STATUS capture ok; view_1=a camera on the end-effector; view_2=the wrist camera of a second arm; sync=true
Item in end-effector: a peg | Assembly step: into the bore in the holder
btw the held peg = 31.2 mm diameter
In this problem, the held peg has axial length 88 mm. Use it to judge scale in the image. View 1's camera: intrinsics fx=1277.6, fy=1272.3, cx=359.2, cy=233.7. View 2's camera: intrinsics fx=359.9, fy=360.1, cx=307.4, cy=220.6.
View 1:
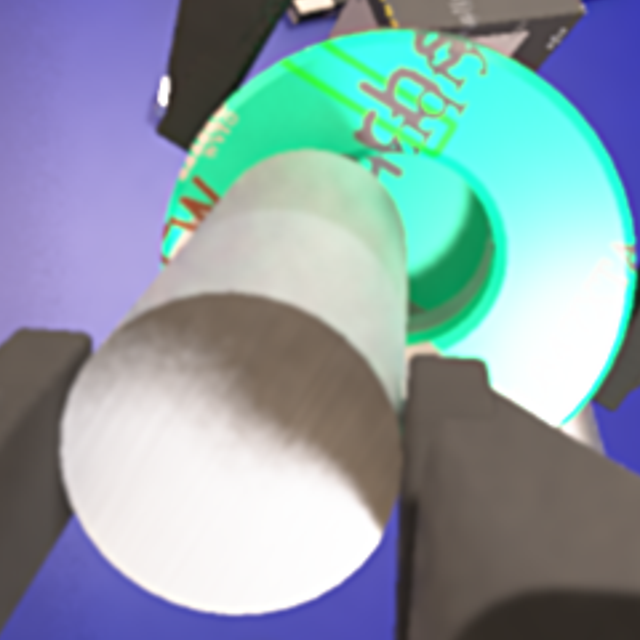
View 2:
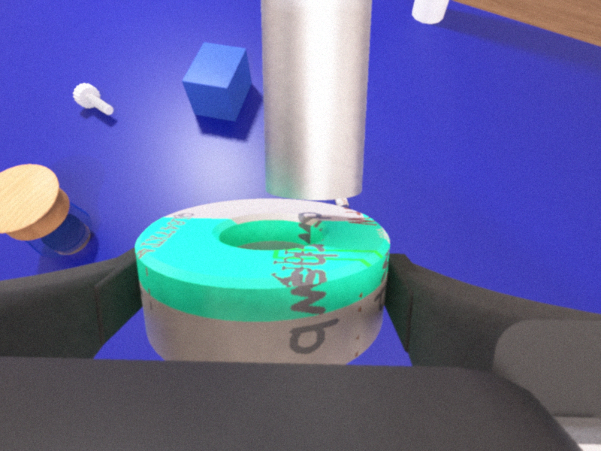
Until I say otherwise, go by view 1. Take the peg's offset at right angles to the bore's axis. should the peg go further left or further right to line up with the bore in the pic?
further right
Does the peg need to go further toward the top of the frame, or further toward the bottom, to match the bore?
Further toward the bottom
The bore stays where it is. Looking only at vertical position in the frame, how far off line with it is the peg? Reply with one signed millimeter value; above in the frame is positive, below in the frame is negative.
+3.6 mm
